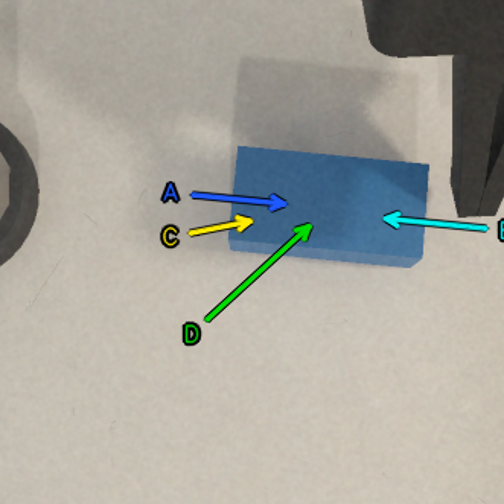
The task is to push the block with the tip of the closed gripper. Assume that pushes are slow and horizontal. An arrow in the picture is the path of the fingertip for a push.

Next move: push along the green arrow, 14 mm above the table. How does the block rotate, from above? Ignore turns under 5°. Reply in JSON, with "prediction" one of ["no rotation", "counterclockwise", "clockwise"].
{"prediction": "clockwise"}
